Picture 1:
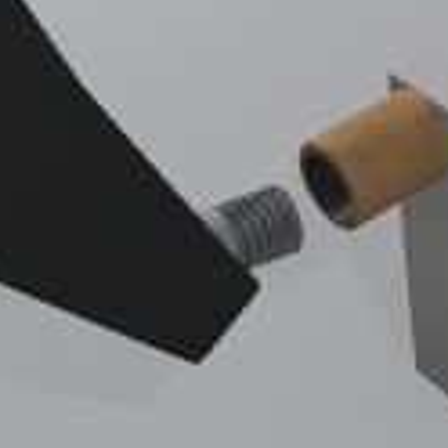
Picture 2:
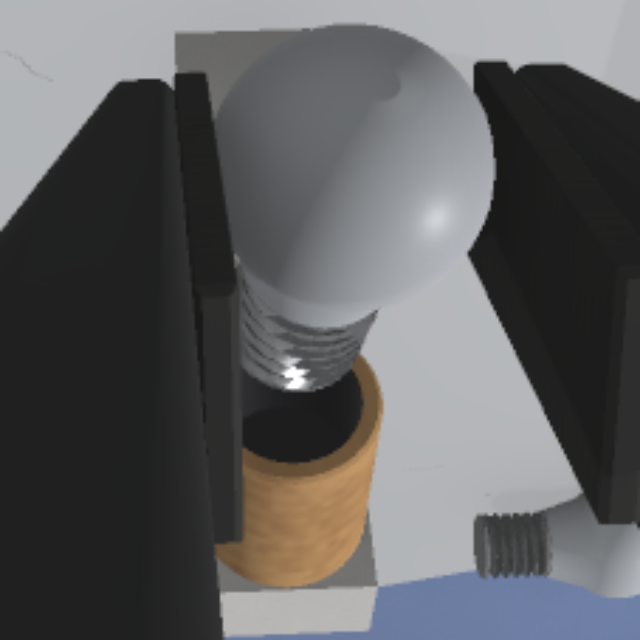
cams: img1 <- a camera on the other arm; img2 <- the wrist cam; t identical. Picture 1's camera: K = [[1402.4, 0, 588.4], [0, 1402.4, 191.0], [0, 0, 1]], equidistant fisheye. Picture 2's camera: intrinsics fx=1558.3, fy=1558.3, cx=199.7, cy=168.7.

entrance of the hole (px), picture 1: (327, 187)
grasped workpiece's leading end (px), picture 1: (286, 218)
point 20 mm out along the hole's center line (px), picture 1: (228, 245)
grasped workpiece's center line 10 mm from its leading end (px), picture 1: (231, 238)
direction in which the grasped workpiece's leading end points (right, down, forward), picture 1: [0.77, -0.31, 0.56]
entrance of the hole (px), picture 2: (290, 398)
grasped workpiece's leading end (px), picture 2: (292, 331)
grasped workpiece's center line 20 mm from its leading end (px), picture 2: (336, 204)
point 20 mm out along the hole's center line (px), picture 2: (300, 264)
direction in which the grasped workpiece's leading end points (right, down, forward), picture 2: [-0.11, 0.55, 0.83]
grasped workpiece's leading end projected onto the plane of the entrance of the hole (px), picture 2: (288, 386)
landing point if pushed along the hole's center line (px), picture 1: (328, 193)

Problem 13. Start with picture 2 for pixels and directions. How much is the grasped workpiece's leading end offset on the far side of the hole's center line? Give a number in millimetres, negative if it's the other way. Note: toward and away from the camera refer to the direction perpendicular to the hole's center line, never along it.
1

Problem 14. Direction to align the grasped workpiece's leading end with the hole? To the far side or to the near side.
near side

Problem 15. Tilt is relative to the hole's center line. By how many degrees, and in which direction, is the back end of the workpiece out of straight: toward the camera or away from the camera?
5°, toward the camera

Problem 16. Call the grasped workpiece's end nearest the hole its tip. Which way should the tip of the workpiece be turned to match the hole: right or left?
Right

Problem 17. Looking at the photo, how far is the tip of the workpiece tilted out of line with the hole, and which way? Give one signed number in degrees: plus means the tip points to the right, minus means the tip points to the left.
-7°

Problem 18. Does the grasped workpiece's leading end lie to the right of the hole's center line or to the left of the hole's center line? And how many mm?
0 mm

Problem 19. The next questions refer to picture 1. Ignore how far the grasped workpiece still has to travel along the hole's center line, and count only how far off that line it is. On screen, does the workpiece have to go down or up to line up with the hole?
Up
